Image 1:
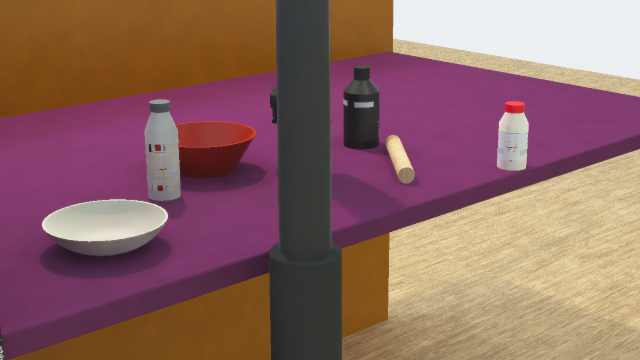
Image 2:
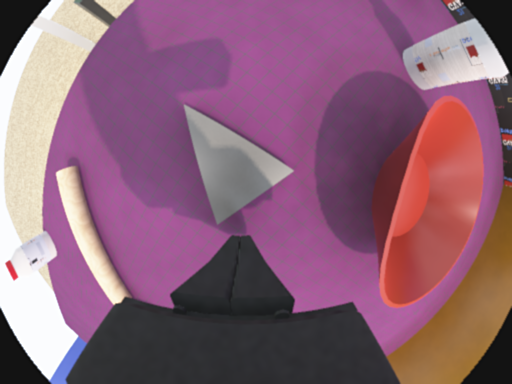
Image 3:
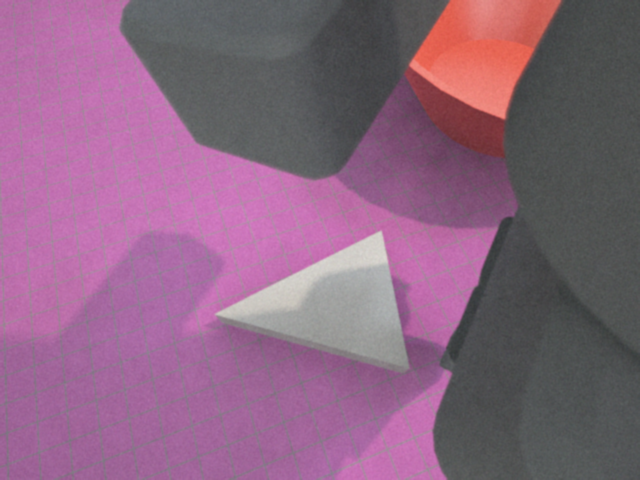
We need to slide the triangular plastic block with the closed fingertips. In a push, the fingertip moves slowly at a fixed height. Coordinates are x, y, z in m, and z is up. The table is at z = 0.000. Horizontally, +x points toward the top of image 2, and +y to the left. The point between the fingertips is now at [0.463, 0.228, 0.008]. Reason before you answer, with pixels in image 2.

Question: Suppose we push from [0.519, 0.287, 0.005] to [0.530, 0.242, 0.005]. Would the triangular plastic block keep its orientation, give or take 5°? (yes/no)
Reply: Center of mass: [231, 165]
Path: [156, 161] to [217, 140]
Looking along the push, its line passes 0.018 m left of the center of mass.
Pushing on the left turns it clockwise.
Answer: no
